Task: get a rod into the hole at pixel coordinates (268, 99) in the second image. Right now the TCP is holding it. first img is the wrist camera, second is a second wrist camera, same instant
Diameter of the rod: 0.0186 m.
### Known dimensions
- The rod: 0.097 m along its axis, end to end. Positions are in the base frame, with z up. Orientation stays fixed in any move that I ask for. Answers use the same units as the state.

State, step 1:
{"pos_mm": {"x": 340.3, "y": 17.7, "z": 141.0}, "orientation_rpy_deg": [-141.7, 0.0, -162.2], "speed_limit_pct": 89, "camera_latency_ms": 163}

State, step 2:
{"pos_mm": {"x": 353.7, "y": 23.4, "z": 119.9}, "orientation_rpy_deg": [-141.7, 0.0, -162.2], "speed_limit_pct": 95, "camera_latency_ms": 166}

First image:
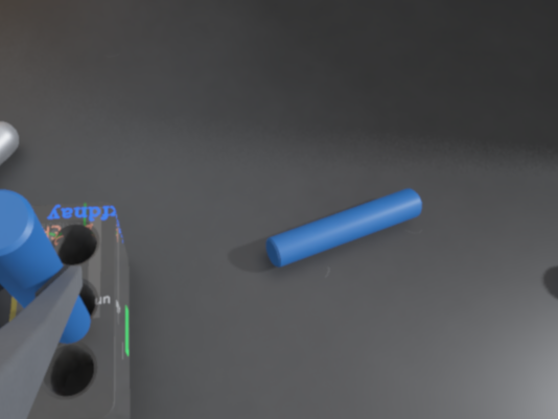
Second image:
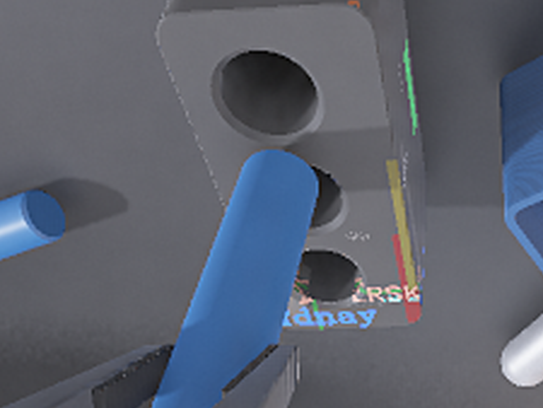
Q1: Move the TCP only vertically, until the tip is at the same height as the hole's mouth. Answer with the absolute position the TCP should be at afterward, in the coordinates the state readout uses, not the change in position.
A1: {"x": 353.7, "y": 23.4, "z": 114.9}
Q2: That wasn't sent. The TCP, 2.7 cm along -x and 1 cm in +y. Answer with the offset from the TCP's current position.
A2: {"x": -27.0, "y": 10.0, "z": 0.0}
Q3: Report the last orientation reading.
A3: [-141.7, 0.0, -162.2]
